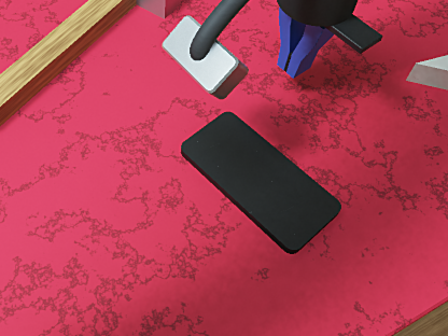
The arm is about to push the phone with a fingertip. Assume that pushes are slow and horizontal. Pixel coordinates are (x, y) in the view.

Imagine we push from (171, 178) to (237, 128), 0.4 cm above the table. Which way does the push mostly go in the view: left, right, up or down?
right

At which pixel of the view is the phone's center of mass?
(257, 177)

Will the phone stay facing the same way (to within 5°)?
No.
